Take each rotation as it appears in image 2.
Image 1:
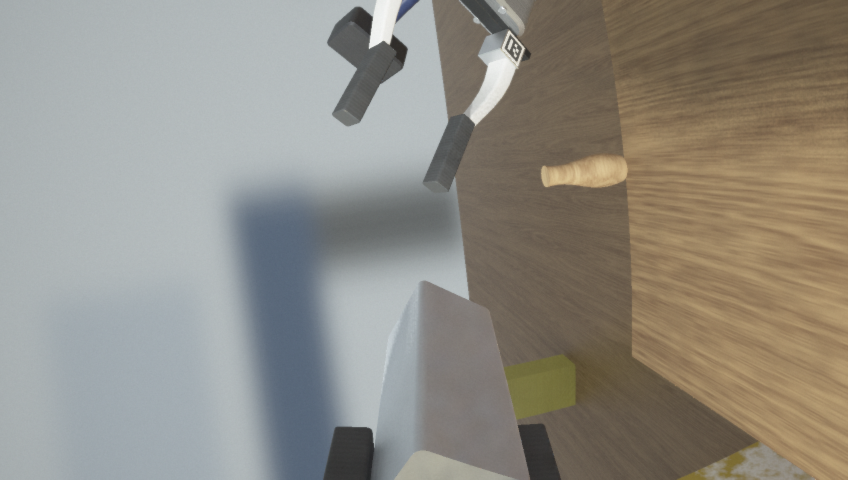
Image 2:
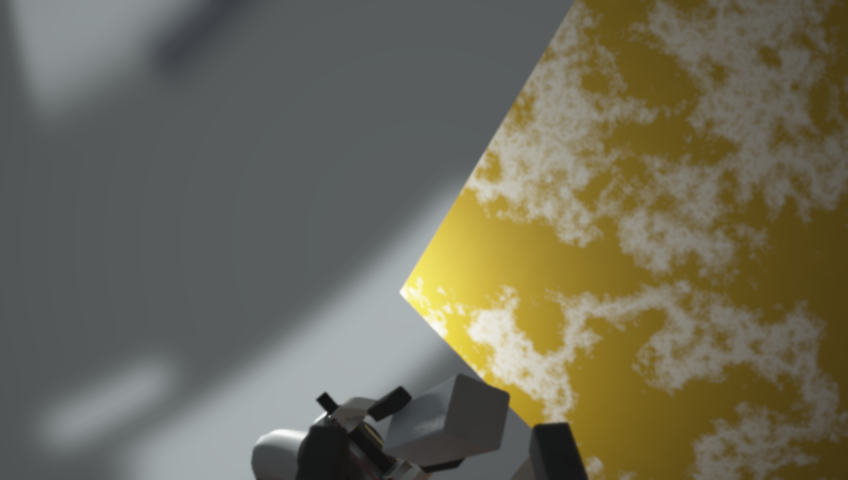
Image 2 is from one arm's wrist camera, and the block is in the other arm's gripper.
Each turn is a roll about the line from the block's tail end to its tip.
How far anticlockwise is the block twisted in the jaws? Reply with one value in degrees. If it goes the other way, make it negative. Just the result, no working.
27
